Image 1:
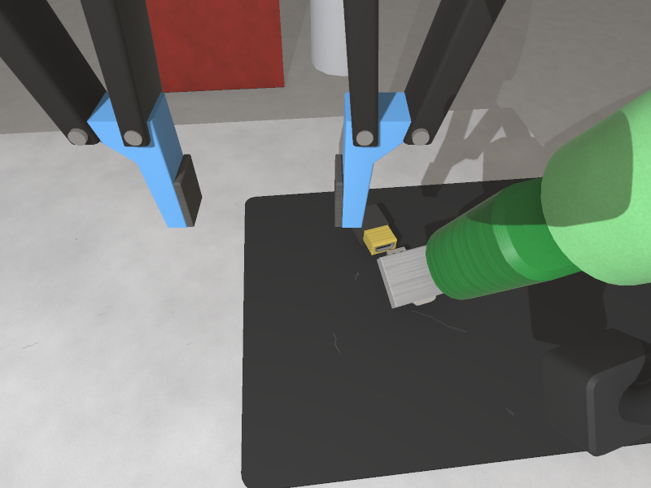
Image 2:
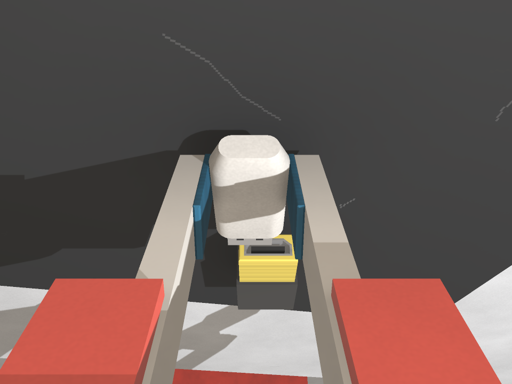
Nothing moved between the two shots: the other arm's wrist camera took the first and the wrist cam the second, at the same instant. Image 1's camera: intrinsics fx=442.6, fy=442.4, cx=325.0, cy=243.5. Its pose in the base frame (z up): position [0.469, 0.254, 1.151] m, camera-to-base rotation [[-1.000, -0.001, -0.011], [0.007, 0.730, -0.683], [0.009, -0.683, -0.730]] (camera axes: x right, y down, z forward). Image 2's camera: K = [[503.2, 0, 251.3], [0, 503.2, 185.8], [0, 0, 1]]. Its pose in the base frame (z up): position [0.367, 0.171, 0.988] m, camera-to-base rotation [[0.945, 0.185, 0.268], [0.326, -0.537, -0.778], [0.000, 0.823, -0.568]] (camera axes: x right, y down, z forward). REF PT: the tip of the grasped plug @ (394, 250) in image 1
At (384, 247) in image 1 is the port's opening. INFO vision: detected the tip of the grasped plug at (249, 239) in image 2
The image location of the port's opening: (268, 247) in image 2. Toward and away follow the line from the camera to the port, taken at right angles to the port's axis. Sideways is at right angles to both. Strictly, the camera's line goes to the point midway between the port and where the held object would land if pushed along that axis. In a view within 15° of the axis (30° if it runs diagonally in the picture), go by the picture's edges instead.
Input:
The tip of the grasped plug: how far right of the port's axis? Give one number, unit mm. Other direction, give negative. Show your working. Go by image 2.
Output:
Tip at (249, 239), port at (268, 247)
Gap along the axis ≈ 5.2 mm
Pushed straight in, it lands at (249, 246)
Its miss has a component of 18.1 px left
Scale that way ≈ 3.01 px/mm
Offset = 18.1 / 3.01 = 6.0 mm
Final answer: -6.0
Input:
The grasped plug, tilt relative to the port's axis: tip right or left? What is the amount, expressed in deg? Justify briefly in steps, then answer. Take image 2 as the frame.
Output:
Tip at (249, 239)
30 mm back along its center line: (249, 186)
If it were straight, that would be at (249, 186)
The difference has a component of 0.0 px left
At about 3.64 px/mm, that's 0.0 / 3.64 = 0.0 mm
Its rear end leans asin(0.0 / 30) = 0° that way
Final answer: 0°
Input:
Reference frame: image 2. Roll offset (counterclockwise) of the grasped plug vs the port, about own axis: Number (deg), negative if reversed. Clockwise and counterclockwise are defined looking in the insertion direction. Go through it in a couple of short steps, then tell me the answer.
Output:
Across its tip, its midline runs from (228, 239) to (271, 239)
Matched to the port, that would run from (228, 239) to (271, 239)
So it's rolled about 0°
Final answer: 0
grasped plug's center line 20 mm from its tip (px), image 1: (407, 270)
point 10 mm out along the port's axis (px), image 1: (390, 257)
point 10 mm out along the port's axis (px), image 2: (268, 232)
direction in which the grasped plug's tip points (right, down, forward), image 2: [0.00, 0.57, 0.82]
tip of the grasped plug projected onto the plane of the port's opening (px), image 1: (391, 245)
